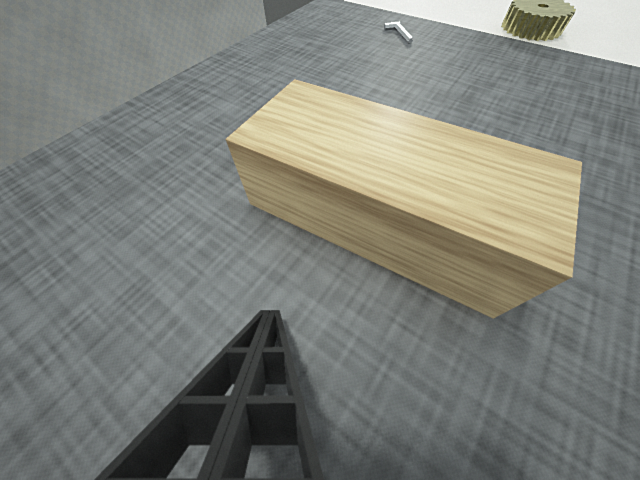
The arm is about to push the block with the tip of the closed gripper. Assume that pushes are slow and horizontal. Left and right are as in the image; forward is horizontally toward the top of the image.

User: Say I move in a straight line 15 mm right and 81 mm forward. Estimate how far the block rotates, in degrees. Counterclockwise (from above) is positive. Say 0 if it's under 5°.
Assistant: -31

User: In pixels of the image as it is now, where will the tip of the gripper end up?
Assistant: (314, 168)

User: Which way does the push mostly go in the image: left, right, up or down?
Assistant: up

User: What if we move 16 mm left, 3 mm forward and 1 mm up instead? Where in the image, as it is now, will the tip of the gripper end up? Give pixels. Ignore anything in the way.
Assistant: (229, 312)

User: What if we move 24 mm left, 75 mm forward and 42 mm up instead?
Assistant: (209, 101)
